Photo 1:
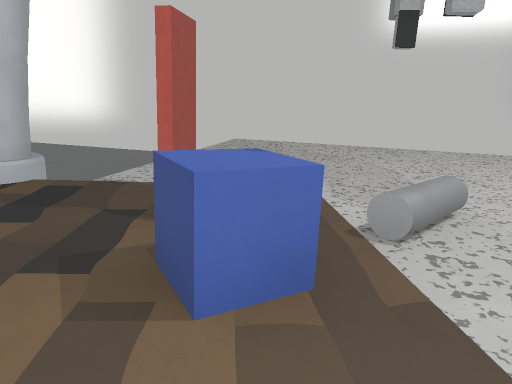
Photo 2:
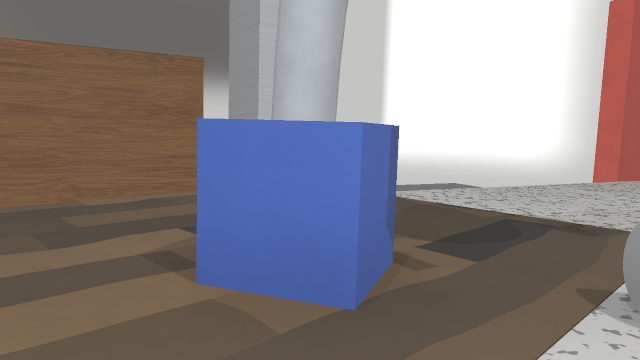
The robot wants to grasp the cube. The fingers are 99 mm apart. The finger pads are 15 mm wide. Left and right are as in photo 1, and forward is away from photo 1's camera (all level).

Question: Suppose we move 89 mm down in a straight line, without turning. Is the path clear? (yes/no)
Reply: yes
